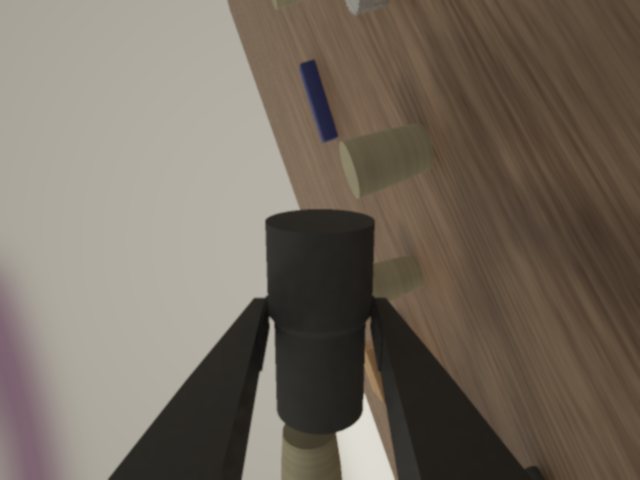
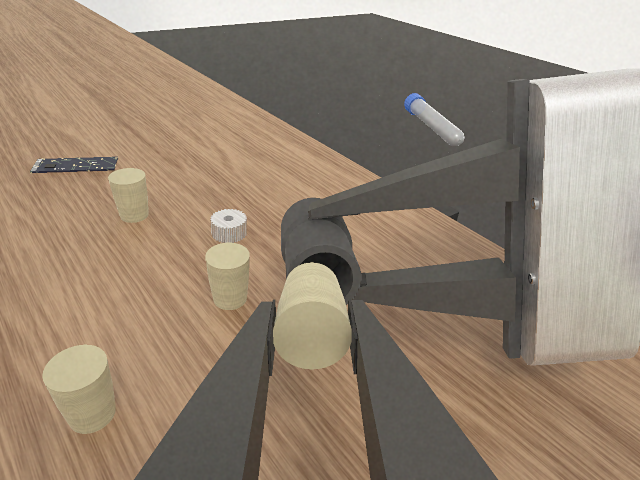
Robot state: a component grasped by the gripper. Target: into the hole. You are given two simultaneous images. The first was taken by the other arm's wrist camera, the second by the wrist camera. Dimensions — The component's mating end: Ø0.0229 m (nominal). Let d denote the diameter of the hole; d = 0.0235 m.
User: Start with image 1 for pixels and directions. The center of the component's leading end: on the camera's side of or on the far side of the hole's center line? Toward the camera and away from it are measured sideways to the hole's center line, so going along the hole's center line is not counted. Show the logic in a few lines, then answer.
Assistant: Image 1: leading end at [309, 429], hole at [319, 406]
Image 2: leading end at [311, 286], hole at [324, 279]
Let g be the gap along the axis, d the offset away from image 1's camera, and s the offset to the right in image 1
s ≈ -4.0 mm
In image 1 it looks 8.0 mm out along the axis: 0.82 g - 0.57 d - 0.01 s = 8.0
In image 2 it looks -5.0 mm across the axis (right is positive): -1.0 d - 0.1 s = -5.0
Solving: g = 13.5 mm, d = 5.4 mm
Answer: far side
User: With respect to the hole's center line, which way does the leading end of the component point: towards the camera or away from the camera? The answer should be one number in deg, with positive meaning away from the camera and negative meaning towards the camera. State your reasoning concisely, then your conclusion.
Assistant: Leading end at [309, 429]
20 mm back along its center line: [311, 472]
If it were straight, that would be at [309, 474]
The difference has a component of 2.5 px away from the camera
At about 1.96 px/mm, that's 2.5 / 1.96 = 1.3 mm
Its rear end leans asin(1.3 / 20) = 4° that way, so its leading end points towards the camera
Answer: -4
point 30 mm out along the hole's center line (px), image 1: [319, 478]
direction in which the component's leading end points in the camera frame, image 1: [-0.04, -0.94, -0.33]
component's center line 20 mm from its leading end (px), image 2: [312, 315]
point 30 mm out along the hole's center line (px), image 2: [332, 315]
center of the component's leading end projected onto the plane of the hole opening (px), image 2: [309, 272]
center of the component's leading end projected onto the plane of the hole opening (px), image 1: [308, 397]
